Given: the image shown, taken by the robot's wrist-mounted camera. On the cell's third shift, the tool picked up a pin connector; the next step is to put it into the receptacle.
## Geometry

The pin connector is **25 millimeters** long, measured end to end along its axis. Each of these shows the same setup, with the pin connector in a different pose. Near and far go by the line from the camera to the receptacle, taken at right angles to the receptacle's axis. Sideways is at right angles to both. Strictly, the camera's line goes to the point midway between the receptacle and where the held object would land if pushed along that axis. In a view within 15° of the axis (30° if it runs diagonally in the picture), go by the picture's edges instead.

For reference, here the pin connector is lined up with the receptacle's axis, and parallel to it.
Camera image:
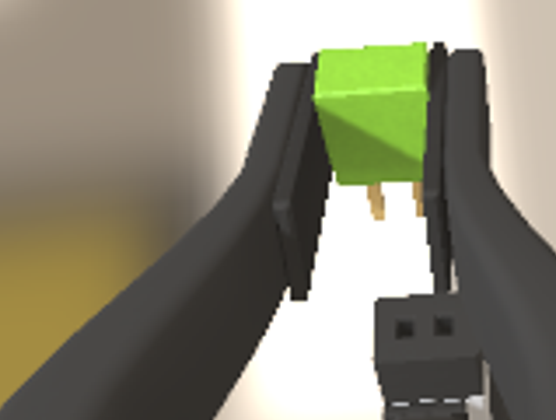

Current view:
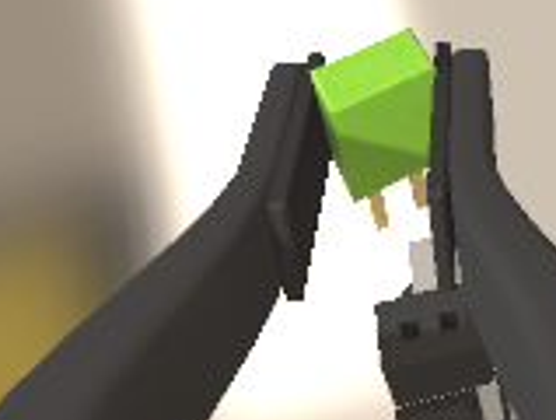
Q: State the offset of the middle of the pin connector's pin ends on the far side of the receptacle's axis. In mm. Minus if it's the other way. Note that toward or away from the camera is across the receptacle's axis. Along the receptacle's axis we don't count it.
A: 2.0
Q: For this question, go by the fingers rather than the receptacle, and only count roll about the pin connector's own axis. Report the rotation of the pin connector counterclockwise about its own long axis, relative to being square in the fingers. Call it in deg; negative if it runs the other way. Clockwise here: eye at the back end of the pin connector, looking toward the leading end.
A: 26
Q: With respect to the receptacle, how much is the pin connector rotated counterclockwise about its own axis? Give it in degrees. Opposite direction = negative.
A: 17
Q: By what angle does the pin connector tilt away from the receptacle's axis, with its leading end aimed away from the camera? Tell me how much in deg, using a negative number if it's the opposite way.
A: -2
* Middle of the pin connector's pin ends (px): (401,212)
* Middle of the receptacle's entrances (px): (429,323)
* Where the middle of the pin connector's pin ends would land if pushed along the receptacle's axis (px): (428,307)

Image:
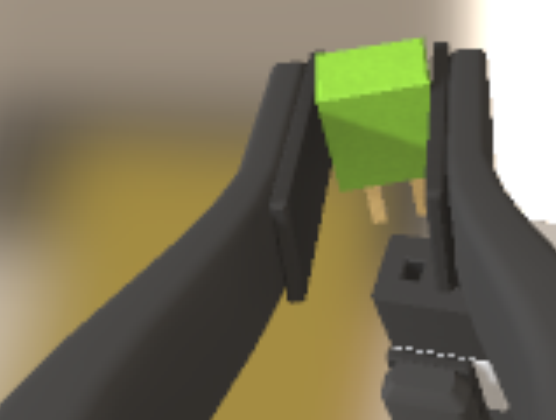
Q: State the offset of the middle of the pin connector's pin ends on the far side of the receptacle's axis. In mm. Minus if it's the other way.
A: 0.8
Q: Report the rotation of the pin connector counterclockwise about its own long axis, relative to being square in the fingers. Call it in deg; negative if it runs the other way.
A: 7
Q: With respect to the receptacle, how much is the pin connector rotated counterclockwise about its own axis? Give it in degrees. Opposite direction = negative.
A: 21
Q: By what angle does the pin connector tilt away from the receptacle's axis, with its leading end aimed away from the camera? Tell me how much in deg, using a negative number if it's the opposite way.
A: 2
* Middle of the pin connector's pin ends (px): (401,212)
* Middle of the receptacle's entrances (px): (433,272)
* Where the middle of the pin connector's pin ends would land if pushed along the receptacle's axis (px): (421,270)

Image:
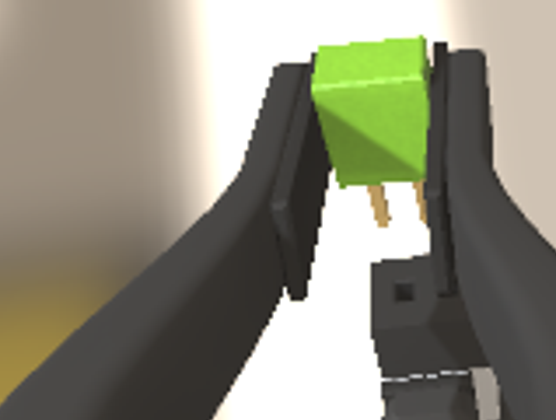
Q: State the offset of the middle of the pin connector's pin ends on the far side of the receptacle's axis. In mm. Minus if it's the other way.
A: 2.0
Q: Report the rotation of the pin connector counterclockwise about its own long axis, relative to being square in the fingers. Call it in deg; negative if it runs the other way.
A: 0
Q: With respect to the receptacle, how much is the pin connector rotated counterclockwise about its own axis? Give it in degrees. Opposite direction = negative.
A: -3
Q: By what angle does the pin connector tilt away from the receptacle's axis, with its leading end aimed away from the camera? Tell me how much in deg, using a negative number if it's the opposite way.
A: -2
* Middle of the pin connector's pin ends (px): (406,220)
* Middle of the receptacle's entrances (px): (426,288)
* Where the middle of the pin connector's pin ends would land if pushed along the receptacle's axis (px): (416,274)

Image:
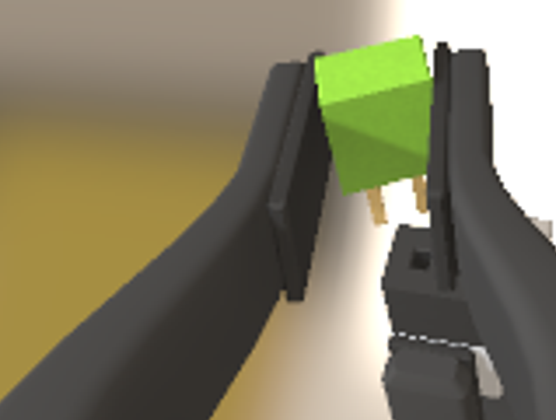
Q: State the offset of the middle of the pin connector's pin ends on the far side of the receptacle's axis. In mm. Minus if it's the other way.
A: -1.0
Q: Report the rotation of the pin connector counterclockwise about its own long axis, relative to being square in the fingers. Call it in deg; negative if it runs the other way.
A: 12
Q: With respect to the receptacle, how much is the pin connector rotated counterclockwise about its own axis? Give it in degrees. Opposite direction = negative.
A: 25
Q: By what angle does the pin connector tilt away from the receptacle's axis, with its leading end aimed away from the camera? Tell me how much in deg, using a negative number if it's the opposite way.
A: 0
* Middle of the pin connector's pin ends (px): (401,213)
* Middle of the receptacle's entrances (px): (441,262)
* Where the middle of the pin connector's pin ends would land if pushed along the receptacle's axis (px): (414,277)

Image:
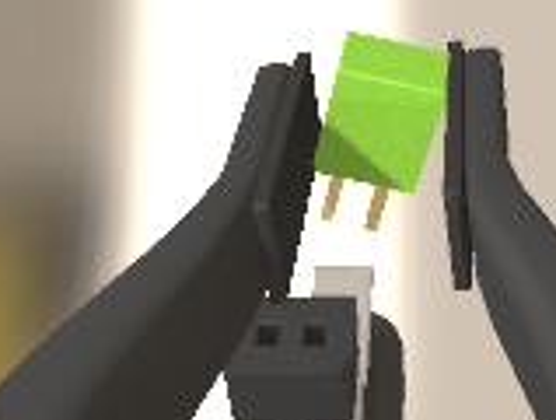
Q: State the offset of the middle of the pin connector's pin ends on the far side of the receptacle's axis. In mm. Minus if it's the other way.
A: 7.6
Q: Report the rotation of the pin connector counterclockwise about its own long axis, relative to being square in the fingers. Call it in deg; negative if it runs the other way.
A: -4
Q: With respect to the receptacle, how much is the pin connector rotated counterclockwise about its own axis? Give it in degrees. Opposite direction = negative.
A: -5
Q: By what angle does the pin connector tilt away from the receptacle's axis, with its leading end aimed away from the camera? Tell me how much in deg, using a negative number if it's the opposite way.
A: -1
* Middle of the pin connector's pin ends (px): (349,220)
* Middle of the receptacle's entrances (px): (291,333)
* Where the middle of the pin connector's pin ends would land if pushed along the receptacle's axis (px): (351,258)

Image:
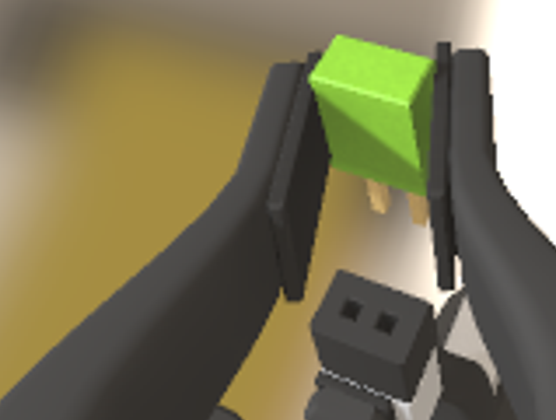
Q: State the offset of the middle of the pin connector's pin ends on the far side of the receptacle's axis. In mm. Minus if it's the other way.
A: -2.2
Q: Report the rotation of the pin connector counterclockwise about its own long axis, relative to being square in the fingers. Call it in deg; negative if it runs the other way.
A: -23
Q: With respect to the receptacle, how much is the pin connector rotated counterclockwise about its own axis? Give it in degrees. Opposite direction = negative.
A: 0
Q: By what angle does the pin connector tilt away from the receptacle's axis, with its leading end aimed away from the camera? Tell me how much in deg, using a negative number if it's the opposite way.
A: -1
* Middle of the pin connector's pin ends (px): (401,212)
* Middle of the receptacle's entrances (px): (369,315)
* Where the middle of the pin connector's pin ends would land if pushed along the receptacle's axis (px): (419,318)

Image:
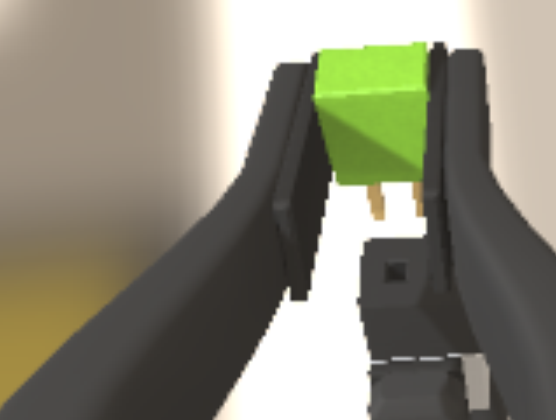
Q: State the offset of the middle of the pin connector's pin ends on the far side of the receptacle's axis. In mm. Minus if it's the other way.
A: 3.4
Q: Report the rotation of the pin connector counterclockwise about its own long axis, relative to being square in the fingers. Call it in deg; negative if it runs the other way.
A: 0
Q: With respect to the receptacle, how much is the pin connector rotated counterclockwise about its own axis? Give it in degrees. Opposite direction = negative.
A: 0
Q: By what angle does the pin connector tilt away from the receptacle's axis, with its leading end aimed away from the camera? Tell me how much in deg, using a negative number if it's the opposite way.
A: 2
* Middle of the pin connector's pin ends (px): (401,212)
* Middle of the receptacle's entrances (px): (418,269)
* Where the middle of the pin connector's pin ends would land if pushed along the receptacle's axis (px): (407,244)
